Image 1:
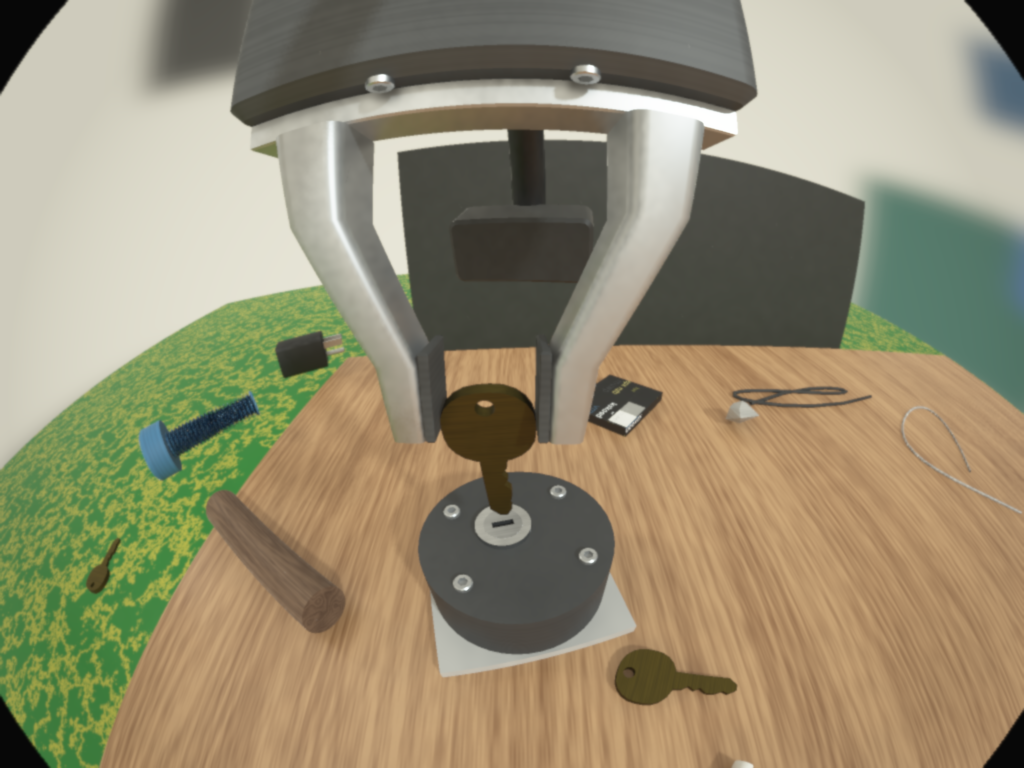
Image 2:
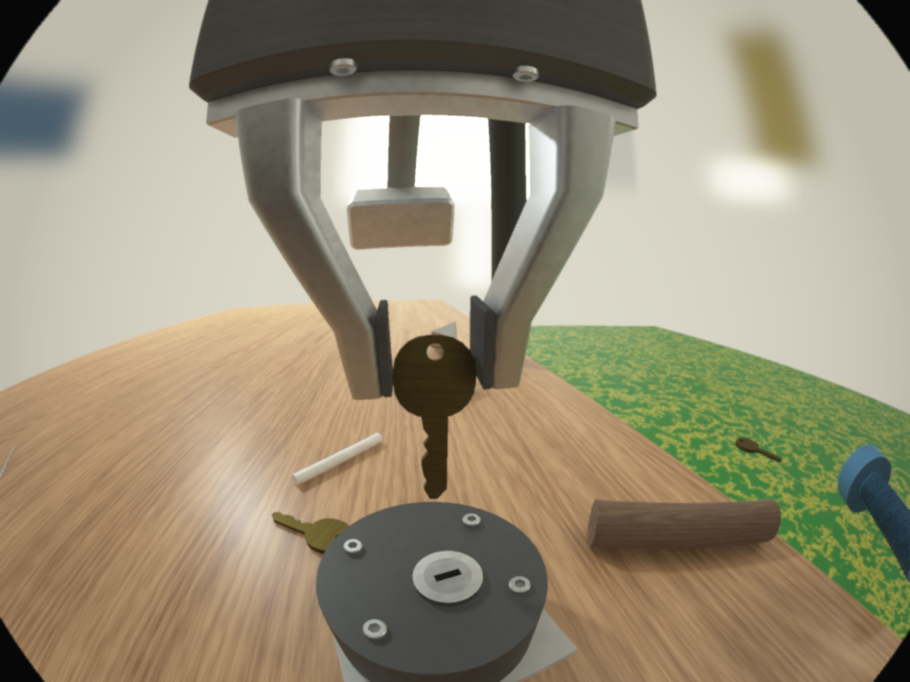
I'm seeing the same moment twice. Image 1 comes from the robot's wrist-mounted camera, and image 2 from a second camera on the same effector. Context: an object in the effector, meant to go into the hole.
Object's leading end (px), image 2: [433, 497]
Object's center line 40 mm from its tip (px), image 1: [483, 397]
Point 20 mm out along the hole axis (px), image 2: [447, 524]
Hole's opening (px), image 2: [447, 575]
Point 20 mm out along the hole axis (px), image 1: [498, 479]

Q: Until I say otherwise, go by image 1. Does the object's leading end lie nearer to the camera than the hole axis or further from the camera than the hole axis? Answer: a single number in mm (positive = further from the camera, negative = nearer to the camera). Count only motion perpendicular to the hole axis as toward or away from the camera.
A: -12.3

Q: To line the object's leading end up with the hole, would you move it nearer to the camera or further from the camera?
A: Further
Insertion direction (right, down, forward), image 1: [0.04, 0.87, 0.49]
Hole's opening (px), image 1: [502, 523]
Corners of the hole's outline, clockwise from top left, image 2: [433, 575], [458, 568], [462, 574], [436, 582]
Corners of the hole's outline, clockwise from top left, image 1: [491, 522], [512, 518], [514, 524], [492, 528]

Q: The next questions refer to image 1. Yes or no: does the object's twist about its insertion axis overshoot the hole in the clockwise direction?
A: Yes

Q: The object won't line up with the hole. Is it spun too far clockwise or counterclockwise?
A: It's spun 13.0° too far clockwise.
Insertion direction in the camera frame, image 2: [-0.01, 0.97, 0.23]
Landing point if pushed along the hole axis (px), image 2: [435, 545]

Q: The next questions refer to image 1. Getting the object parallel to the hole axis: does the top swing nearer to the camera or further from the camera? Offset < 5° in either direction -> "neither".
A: Further
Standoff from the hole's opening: 19.0 mm
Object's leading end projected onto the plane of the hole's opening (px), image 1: [507, 552]
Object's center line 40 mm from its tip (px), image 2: [434, 344]
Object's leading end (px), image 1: [504, 511]

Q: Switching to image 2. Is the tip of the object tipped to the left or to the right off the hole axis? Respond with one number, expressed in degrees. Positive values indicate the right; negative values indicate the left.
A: -1.4
